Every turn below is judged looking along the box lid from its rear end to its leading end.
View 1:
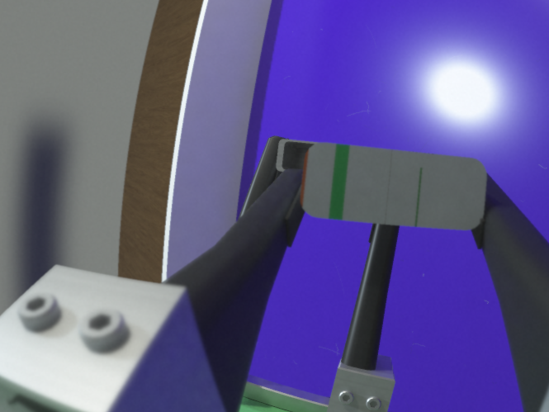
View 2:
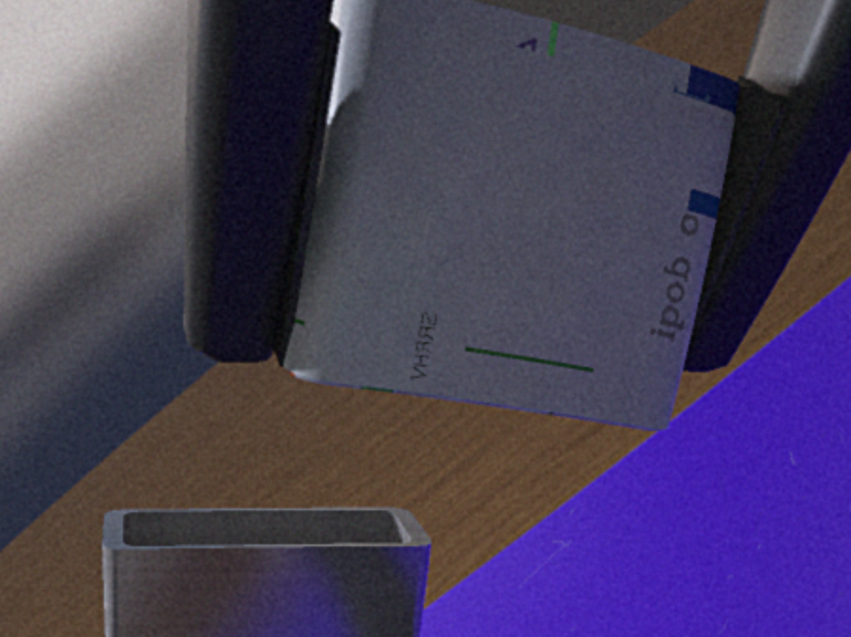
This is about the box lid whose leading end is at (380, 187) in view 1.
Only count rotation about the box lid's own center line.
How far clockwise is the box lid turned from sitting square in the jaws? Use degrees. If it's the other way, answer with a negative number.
+4.9
